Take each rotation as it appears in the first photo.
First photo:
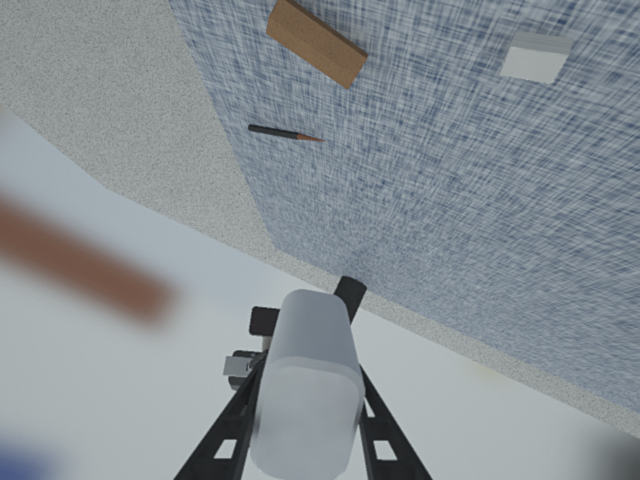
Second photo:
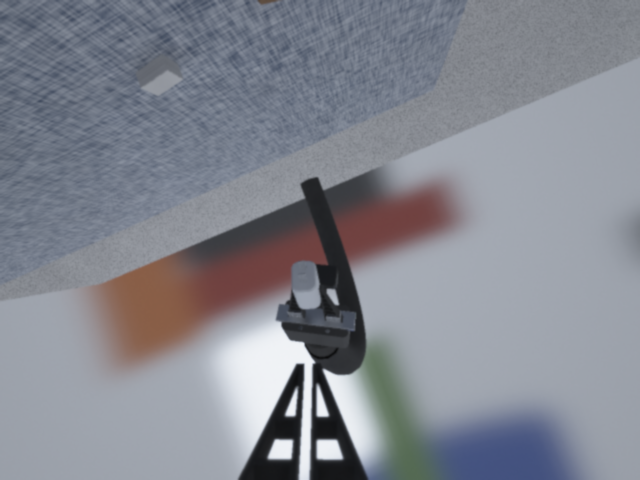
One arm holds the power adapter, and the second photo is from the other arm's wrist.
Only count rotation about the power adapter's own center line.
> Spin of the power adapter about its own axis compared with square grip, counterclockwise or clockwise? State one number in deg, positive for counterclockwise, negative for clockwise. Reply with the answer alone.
-10.6
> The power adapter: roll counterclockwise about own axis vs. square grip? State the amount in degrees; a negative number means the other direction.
-10.6
